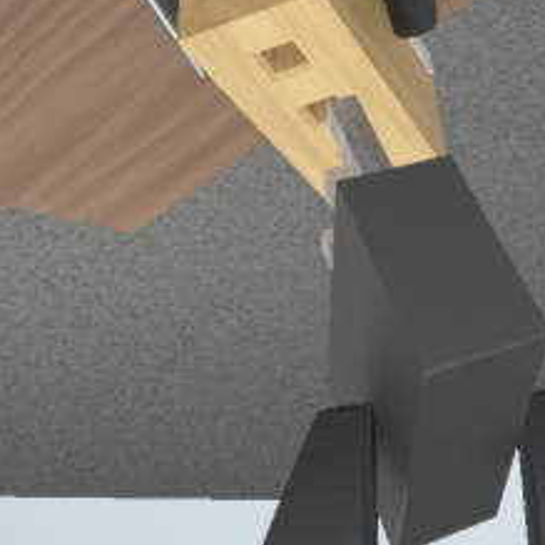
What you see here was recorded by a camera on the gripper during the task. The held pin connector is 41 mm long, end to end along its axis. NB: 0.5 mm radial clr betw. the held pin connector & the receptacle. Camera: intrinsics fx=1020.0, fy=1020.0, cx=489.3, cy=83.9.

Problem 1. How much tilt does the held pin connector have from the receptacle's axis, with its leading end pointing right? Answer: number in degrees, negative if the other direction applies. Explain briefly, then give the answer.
Leading end at (337, 176)
30 mm back along its center line: (425, 366)
If it were straight, that would be at (353, 400)
The difference has a component of 73.4 px right
At about 9.14 px/mm, that's 73.4 / 9.14 = 8.0 mm
Its back end leans asin(8.0 / 30) = 15° that way, so its leading end points left
So: -15
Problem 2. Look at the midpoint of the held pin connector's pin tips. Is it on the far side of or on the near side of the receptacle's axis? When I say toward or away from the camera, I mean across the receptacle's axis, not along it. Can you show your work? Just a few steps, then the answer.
Leading end at (337, 176), receptacle at (327, 113)
Gap along the axis ≈ 8.8 mm
Pushed straight in, it lands at (333, 121)
Its miss has a component of 8.5 px to the far side
Scale that way ≈ 4.57 px/mm
Offset = 8.5 / 4.57 = 1.9 mm
So: far side
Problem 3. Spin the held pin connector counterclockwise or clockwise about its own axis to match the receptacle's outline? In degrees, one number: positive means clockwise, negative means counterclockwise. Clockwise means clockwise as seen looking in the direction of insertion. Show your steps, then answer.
Across its leading end, its midline runs from (324, 179) to (351, 172)
Matched to the receptacle, that would run from (325, 183) to (349, 168)
So it's rolled about 29° clockwise
So: -29
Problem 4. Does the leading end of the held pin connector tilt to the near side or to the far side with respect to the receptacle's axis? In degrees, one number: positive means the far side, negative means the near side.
7
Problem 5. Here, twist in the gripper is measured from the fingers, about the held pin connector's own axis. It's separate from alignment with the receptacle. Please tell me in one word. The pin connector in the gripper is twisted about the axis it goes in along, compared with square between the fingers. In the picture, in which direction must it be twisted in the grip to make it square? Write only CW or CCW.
CCW
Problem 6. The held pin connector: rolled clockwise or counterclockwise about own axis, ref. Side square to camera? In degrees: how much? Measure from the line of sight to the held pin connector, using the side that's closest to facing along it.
18° clockwise
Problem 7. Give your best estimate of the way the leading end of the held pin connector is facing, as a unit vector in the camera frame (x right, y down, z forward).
[-0.42, -0.64, 0.64]
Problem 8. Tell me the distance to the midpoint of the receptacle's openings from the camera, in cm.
13.7 cm
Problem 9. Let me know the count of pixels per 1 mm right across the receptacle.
7.6
